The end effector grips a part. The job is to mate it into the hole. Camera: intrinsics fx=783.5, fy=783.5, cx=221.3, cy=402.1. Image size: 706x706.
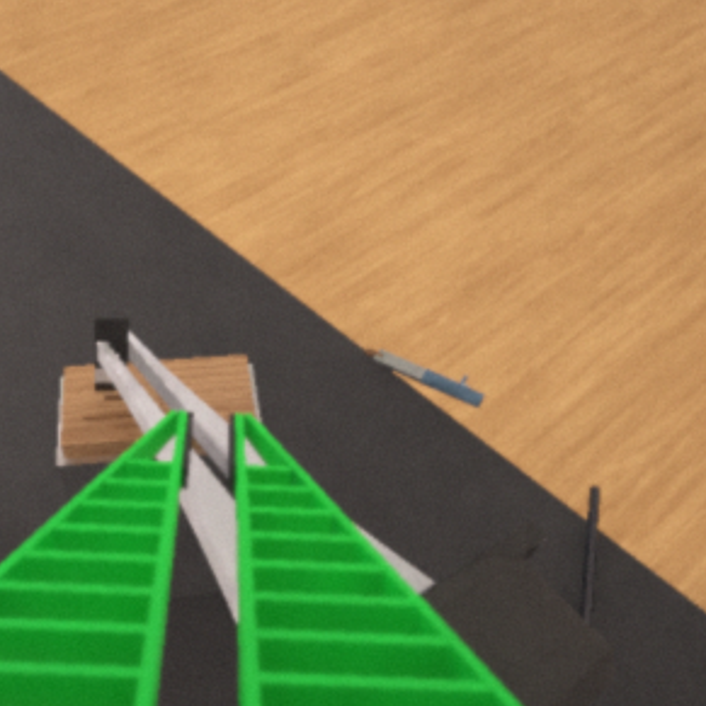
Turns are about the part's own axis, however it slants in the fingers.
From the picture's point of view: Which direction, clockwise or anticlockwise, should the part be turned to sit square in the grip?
Anticlockwise

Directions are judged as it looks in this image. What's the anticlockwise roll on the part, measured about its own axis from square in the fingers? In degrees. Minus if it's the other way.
-28
